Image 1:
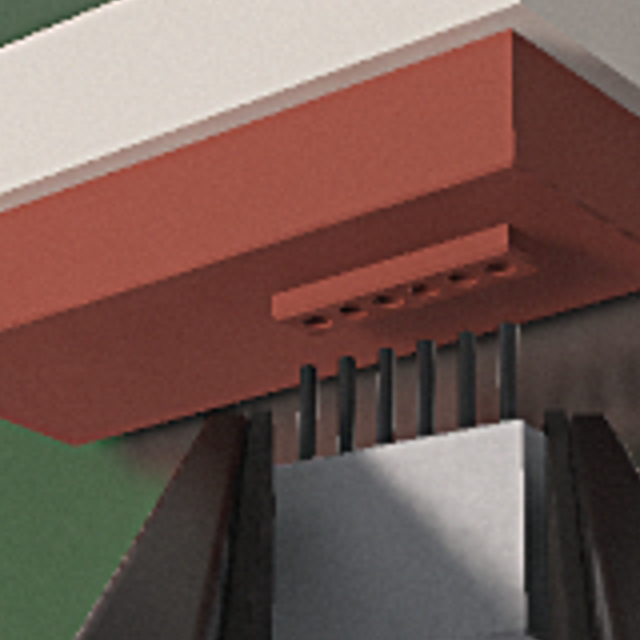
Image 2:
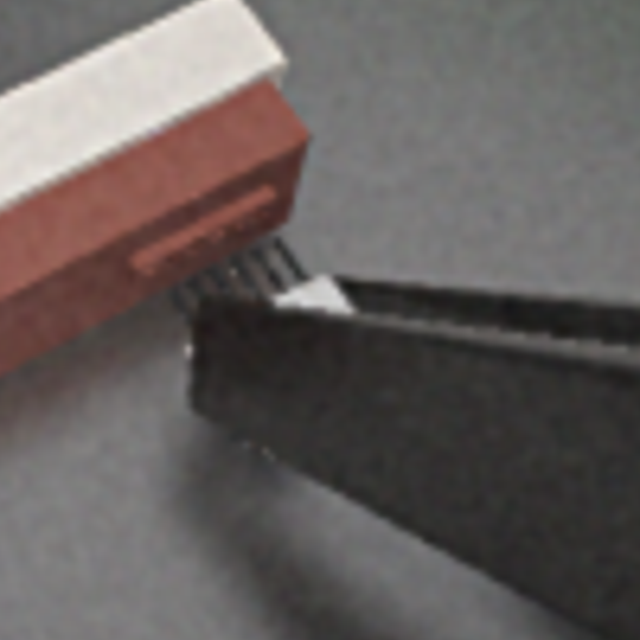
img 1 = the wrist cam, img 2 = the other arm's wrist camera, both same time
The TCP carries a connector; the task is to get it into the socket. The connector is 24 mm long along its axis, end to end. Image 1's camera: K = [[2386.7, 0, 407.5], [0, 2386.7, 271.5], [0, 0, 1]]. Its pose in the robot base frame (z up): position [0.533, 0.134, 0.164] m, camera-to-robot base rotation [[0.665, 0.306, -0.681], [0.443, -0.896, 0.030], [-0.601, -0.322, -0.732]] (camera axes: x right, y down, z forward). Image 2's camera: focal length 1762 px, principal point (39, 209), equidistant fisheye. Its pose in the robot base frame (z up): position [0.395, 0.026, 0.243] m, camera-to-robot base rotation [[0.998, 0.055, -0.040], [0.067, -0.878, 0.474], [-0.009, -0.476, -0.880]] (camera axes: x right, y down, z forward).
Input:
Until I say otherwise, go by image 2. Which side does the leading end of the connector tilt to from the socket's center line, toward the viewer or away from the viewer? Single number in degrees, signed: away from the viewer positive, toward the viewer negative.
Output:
0
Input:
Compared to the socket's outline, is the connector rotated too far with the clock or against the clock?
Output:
with
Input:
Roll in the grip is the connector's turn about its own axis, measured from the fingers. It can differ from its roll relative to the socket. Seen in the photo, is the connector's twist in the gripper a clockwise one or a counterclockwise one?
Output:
It's a counterclockwise twist.
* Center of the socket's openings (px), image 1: (406, 296)
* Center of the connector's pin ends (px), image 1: (406, 347)
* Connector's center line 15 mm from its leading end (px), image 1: (405, 536)
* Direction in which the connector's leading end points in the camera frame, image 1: [0.00, -0.92, 0.40]
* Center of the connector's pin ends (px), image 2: (223, 264)
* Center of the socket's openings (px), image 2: (206, 241)
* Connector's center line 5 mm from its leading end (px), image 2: (243, 293)
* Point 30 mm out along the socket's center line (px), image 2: (327, 416)
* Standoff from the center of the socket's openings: 4.3 mm
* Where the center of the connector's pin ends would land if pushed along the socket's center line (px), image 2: (206, 240)
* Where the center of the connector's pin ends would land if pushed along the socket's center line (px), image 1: (406, 295)
